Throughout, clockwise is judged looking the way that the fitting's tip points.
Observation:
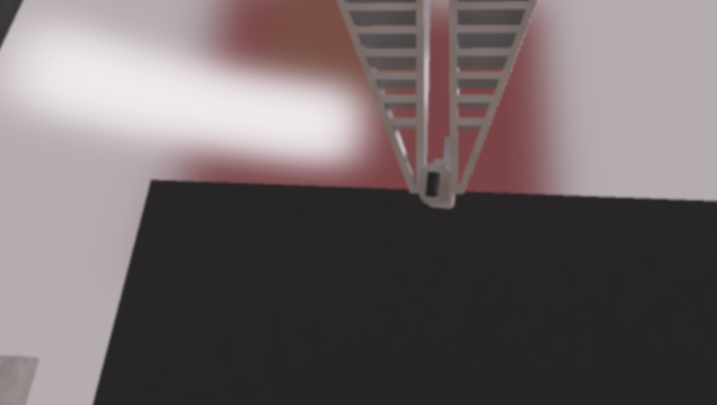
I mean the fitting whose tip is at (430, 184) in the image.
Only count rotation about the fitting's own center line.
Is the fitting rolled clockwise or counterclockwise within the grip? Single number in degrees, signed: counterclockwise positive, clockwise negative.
5.2
